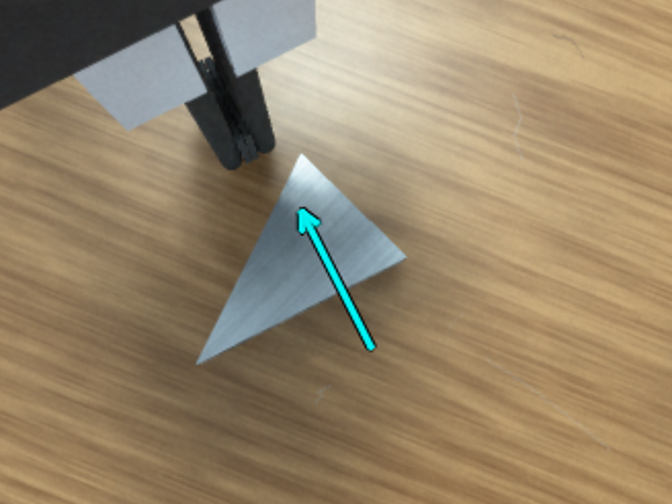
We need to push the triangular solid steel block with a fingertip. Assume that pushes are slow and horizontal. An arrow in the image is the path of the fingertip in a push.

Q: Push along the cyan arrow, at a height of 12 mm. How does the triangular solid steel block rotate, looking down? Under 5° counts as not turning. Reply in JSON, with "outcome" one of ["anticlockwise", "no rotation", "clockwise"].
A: {"outcome": "anticlockwise"}
